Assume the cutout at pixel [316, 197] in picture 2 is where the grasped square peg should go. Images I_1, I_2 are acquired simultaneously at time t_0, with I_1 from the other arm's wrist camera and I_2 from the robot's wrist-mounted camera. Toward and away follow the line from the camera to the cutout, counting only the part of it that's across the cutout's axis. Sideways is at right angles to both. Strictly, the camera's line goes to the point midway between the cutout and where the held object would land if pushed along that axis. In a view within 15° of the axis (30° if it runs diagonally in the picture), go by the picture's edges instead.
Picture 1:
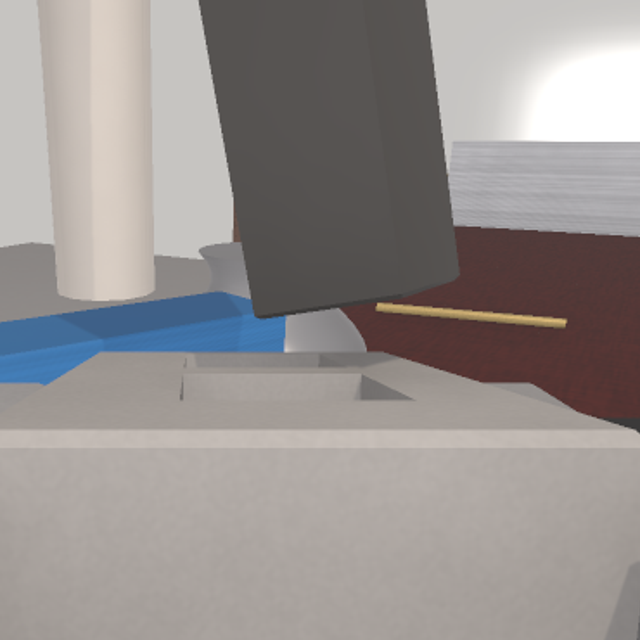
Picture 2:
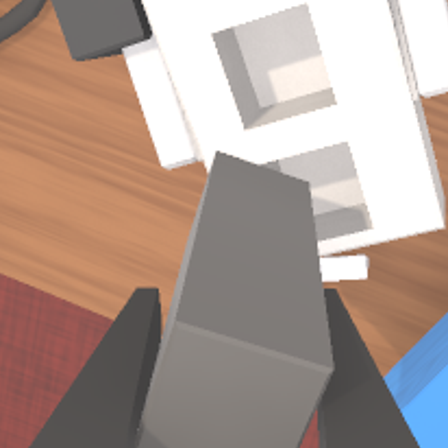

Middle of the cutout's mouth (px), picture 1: (258, 359)
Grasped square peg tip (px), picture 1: (359, 299)
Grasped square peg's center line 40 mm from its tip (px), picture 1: (320, 39)
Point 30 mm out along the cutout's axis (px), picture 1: (261, 177)
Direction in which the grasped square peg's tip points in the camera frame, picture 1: [0.19, 0.97, 0.18]
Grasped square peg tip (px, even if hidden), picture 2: (247, 209)
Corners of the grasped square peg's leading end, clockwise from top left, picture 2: (218, 152), (305, 183), (275, 263), (191, 235)
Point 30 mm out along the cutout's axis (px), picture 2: (299, 245)
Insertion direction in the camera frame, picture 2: [0.16, -0.50, 0.85]
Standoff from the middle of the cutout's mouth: 10.2 mm
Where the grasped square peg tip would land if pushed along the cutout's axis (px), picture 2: (255, 195)
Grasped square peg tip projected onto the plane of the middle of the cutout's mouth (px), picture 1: (356, 362)
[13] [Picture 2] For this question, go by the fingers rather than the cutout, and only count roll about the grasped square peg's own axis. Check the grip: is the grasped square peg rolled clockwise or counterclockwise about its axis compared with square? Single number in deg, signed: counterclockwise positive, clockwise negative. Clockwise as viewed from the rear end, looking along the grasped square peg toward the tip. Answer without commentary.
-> -18.9
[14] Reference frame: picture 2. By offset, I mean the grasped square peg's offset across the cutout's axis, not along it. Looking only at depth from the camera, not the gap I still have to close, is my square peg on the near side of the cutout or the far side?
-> It's on the far side.
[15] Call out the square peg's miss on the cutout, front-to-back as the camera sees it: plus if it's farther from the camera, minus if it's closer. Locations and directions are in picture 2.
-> +6.7 mm
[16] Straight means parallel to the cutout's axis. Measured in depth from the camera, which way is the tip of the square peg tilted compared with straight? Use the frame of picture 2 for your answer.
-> Away from the camera
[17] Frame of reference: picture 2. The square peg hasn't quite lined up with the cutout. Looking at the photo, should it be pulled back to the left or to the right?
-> It should be pulled back to the right.
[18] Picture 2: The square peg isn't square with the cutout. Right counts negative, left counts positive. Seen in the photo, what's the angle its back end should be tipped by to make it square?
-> 7.9°
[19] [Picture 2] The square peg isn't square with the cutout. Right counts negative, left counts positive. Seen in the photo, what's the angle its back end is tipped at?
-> -7.9°
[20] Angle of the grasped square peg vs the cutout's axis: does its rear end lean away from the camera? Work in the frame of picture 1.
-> No
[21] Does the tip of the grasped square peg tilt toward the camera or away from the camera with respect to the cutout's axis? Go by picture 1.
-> Away
